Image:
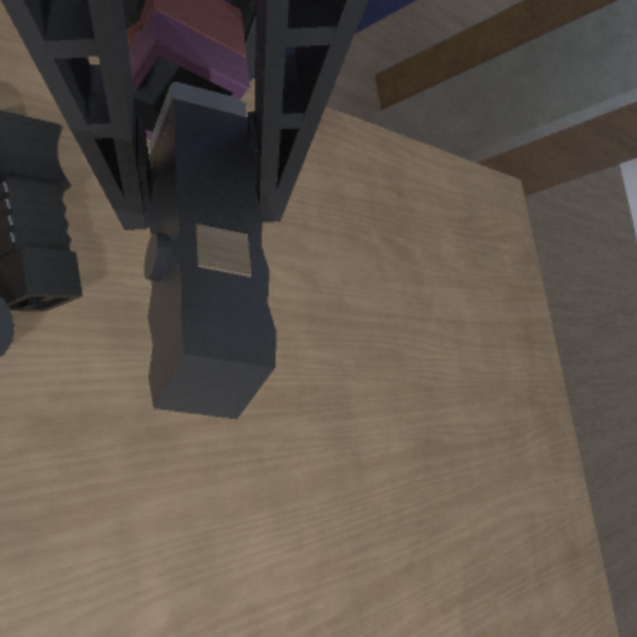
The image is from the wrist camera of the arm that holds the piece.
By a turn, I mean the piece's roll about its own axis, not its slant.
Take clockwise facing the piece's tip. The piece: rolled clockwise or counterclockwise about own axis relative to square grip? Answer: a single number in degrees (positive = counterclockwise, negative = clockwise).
21

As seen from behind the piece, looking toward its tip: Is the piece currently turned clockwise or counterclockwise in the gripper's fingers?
clockwise
